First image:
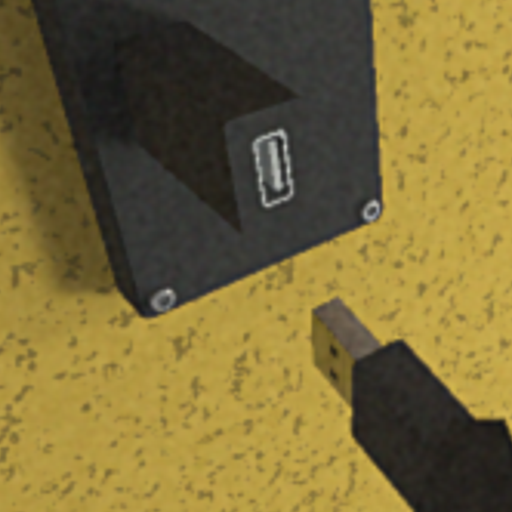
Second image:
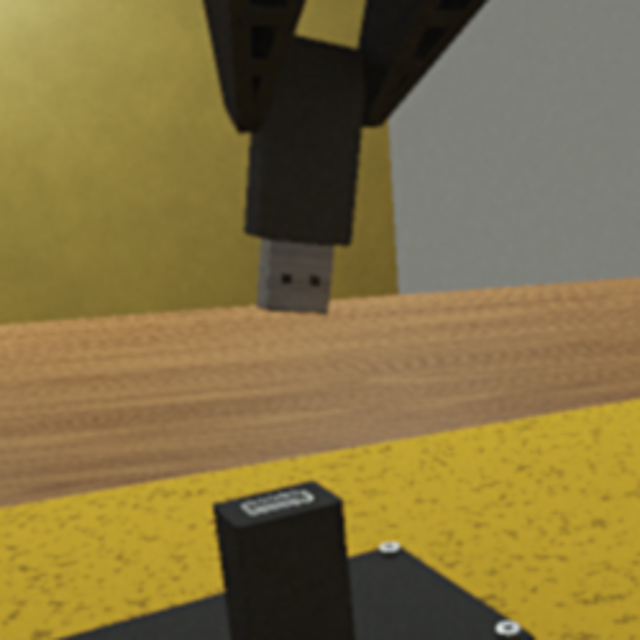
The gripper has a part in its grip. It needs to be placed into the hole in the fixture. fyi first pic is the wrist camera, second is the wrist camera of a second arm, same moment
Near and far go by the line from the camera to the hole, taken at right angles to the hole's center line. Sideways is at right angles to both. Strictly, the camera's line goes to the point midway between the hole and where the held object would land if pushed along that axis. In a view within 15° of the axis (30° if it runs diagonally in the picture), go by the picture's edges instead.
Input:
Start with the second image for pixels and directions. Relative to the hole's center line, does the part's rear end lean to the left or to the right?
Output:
right
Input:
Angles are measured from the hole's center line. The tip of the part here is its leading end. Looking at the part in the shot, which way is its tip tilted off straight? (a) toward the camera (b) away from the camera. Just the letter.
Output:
a
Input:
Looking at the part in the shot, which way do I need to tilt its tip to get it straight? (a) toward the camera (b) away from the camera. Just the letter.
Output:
b
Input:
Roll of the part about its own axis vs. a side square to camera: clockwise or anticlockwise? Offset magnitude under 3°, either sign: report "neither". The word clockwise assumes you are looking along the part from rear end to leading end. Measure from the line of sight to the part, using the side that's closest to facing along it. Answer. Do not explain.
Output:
anticlockwise
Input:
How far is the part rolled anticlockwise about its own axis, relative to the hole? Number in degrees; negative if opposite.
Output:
1
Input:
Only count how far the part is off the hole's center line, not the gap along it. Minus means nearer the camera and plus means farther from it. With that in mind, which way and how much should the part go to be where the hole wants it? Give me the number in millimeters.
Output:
+15.4 mm
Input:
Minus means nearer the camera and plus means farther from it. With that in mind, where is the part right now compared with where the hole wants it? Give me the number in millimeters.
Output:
-15.4 mm
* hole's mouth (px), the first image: (273, 169)
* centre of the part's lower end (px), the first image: (324, 330)
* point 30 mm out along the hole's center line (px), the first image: (375, 247)
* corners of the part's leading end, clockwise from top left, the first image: (310, 308), (338, 294), (338, 349), (311, 363)
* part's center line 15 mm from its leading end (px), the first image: (387, 402)
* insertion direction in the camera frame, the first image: [-0.65, -0.50, 0.57]
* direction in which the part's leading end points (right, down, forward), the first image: [-0.63, -0.64, 0.45]
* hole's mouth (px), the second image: (277, 502)
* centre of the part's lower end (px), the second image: (292, 311)
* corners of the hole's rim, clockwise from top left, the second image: (243, 505), (301, 491), (311, 498), (252, 513)
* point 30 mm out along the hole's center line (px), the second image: (261, 357)
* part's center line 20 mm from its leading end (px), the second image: (301, 192)
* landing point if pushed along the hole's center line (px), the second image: (314, 527)
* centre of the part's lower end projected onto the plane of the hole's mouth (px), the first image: (186, 205)
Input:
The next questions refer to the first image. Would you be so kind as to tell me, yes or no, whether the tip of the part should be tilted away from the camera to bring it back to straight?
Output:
Yes
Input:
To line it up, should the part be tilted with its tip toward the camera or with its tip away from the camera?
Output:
Tilt it 8° with its tip away from the camera.
